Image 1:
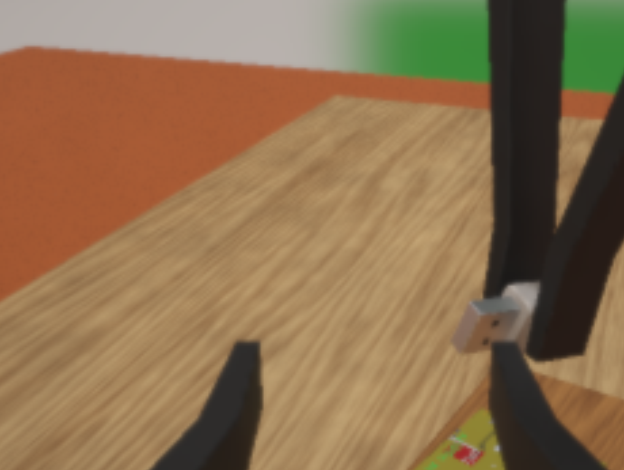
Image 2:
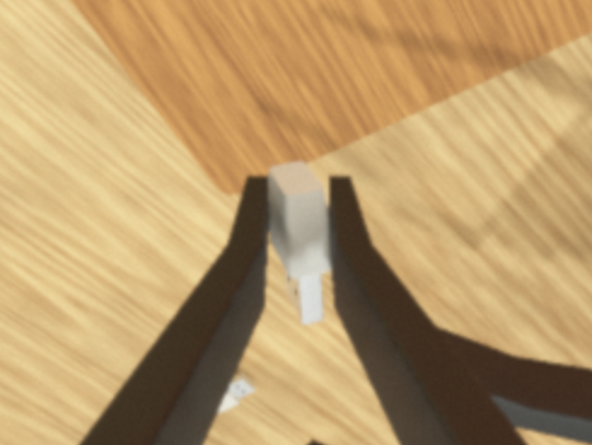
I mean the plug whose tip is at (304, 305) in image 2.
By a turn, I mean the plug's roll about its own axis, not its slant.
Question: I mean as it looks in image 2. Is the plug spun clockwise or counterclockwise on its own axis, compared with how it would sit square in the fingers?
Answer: Counterclockwise
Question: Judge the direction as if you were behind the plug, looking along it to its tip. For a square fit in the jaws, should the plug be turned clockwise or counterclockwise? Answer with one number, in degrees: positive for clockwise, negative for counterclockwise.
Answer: +17
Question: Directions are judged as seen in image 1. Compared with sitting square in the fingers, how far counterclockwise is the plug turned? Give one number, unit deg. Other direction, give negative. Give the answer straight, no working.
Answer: -17
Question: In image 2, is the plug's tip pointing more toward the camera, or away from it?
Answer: Away
